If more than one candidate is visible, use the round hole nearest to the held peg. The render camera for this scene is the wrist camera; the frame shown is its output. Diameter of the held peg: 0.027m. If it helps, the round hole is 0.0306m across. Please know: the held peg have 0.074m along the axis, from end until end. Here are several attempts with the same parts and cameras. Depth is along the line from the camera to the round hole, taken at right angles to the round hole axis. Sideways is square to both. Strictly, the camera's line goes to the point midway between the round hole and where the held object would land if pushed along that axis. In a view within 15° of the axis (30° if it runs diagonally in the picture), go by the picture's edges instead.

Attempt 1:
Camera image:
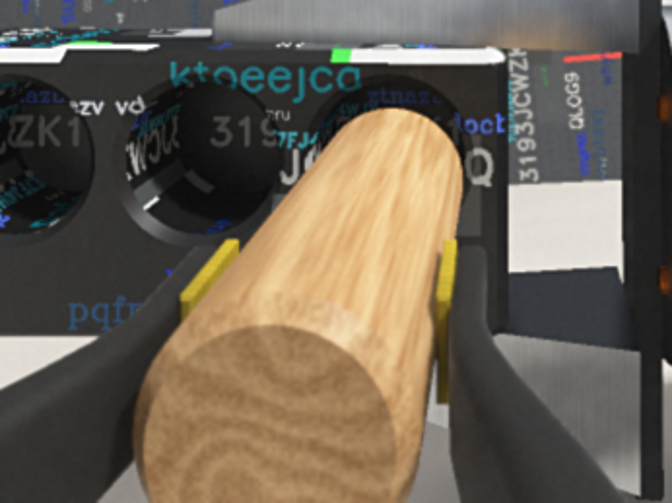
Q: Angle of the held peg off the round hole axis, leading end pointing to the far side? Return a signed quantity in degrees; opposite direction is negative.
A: 0
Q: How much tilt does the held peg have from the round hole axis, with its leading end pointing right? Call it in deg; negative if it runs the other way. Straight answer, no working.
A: 1
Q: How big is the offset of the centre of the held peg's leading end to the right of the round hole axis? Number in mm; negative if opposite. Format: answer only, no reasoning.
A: 2.1
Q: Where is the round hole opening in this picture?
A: (387, 161)
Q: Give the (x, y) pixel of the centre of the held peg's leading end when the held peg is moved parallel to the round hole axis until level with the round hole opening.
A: (396, 169)

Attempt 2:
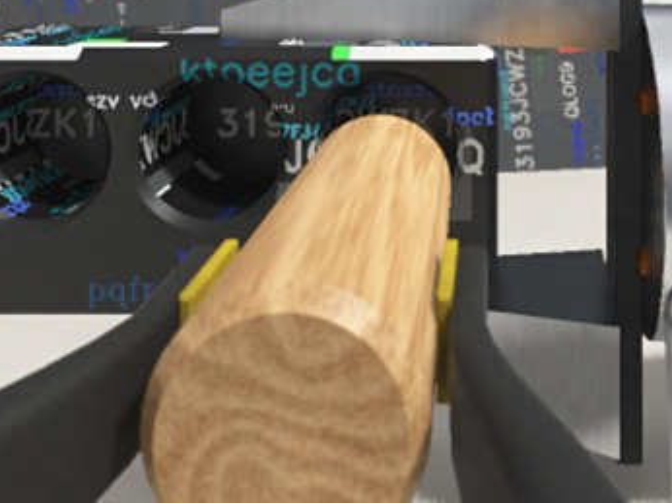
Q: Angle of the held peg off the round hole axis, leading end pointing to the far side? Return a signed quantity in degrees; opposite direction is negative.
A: 3
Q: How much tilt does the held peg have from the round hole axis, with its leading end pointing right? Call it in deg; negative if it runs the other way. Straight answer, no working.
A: -1
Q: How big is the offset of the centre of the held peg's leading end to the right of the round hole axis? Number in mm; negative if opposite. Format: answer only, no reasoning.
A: 1.8
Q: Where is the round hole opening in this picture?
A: (385, 151)
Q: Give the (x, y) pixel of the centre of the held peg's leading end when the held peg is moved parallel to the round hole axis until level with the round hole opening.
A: (391, 159)
